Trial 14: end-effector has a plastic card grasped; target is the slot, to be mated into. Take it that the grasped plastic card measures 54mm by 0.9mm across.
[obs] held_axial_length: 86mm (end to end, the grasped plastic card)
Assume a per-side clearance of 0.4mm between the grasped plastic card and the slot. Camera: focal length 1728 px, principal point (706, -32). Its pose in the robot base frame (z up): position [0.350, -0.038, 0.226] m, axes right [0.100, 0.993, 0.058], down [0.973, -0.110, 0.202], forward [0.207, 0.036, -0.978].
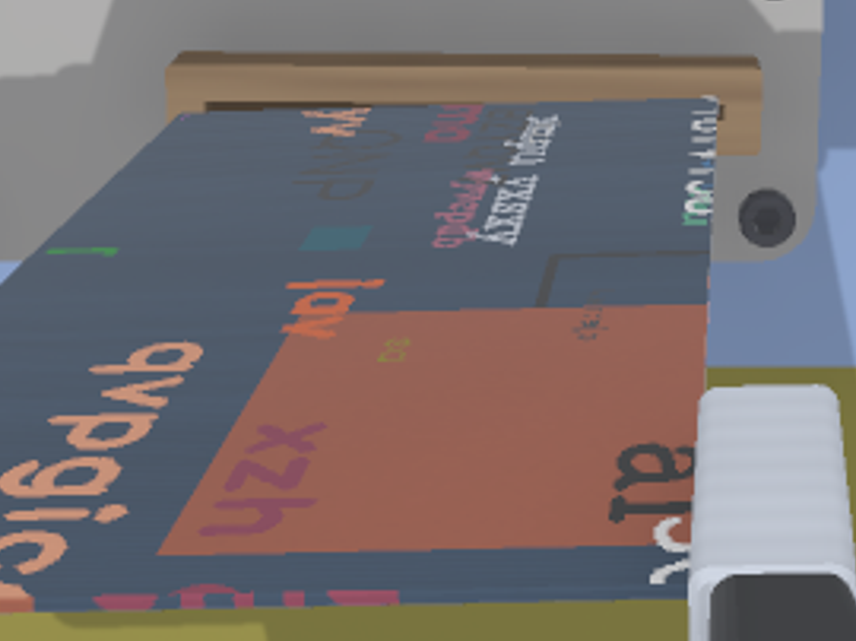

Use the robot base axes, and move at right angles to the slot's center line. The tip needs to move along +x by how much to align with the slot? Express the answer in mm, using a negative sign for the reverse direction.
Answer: +3.2

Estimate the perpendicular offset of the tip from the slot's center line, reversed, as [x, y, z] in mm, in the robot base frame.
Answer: [3.2, 0.7, 0.0]

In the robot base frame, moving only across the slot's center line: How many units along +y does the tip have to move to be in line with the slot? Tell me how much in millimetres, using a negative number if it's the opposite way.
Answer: +0.7

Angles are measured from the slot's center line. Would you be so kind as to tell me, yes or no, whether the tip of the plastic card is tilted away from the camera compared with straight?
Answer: No

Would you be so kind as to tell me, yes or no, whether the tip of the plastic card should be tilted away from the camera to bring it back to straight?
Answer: Yes

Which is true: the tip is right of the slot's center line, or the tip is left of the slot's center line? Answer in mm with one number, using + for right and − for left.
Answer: -1.9

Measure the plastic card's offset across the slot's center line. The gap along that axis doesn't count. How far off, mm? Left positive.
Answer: 1.9 mm

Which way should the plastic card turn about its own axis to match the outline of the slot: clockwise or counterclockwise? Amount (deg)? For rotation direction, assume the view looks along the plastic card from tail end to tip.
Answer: Clockwise, 3°

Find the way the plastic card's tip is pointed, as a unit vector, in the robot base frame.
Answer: [-0.01, 0.08, -1.00]

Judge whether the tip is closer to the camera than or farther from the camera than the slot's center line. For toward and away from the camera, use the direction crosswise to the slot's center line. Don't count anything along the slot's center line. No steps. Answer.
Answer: Closer

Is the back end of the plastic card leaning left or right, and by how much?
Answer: Left, 4°

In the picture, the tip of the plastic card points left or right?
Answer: right

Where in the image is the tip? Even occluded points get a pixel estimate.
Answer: (448, 108)

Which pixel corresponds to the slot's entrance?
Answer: (467, 111)

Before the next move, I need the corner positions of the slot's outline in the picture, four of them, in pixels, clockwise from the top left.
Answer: (209, 101), (719, 104), (719, 120), (210, 117)

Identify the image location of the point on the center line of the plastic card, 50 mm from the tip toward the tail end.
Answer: (333, 315)

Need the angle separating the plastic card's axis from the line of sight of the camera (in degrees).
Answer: 20°

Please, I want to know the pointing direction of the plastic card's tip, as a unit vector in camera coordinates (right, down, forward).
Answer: [0.02, -0.22, 0.98]

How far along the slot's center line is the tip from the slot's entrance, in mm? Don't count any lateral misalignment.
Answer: 9.7 mm

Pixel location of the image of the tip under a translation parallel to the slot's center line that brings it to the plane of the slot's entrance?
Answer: (456, 82)

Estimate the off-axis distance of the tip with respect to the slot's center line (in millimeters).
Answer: 3.3 mm
